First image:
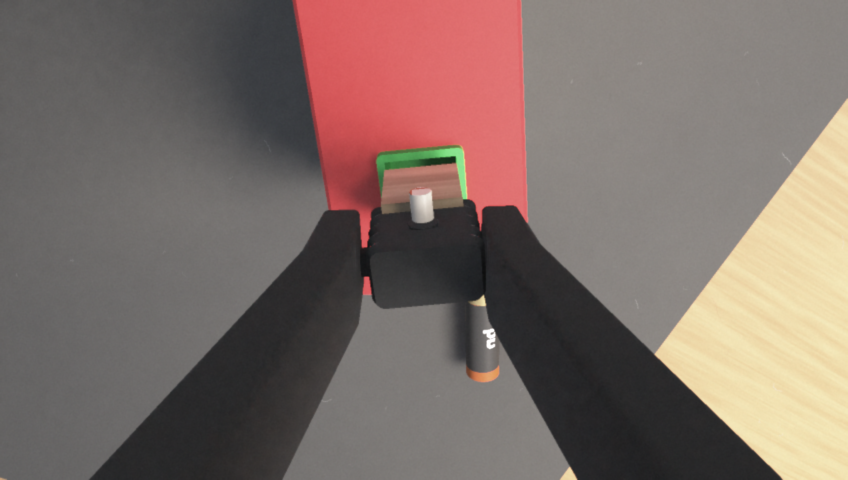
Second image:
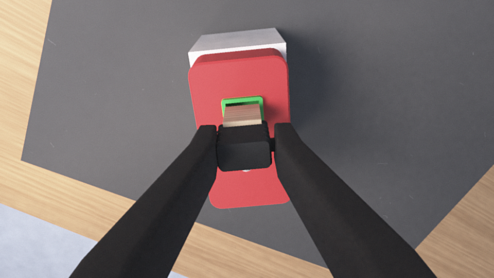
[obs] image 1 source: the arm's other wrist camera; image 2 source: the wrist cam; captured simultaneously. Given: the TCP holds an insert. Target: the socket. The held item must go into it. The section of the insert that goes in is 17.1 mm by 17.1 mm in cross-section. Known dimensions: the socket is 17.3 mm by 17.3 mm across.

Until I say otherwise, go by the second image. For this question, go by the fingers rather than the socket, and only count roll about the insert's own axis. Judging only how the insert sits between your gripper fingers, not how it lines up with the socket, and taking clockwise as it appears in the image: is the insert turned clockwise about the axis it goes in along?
No

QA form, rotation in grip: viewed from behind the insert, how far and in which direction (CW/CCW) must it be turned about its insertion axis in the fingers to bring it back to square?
4° CW

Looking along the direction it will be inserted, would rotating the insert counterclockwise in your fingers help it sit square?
No
